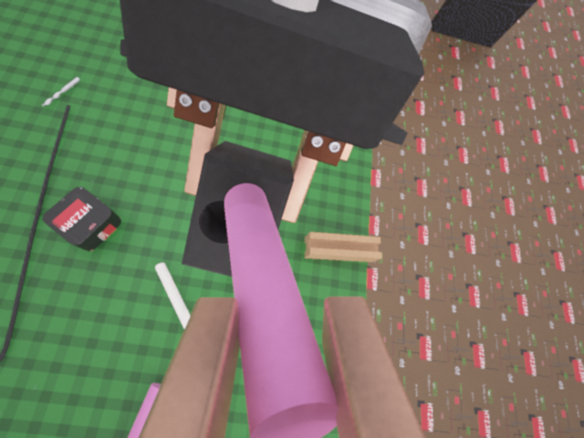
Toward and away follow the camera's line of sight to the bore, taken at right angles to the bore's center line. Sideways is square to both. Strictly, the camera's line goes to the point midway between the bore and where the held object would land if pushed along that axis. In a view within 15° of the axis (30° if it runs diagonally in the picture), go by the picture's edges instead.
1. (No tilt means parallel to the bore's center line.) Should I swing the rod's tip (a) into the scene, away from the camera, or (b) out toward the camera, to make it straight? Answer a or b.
a
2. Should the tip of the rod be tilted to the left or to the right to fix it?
The tip should be tilted to the right.
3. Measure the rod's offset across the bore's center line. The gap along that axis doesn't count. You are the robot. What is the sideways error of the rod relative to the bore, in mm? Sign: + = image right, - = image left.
+5.7 mm
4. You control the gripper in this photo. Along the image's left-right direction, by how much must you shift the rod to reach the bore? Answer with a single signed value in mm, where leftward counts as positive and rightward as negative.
+5.7 mm
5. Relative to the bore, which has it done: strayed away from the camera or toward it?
toward
